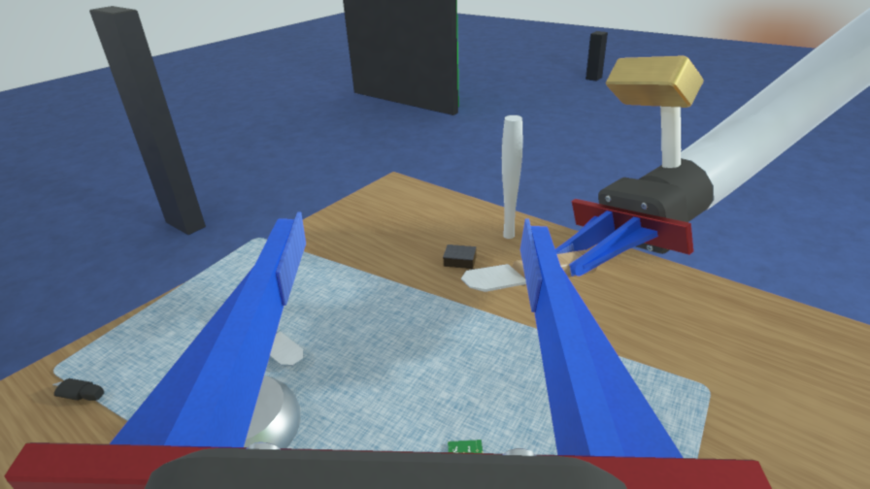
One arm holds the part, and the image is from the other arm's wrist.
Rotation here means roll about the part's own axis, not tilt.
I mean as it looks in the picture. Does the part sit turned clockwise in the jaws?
yes
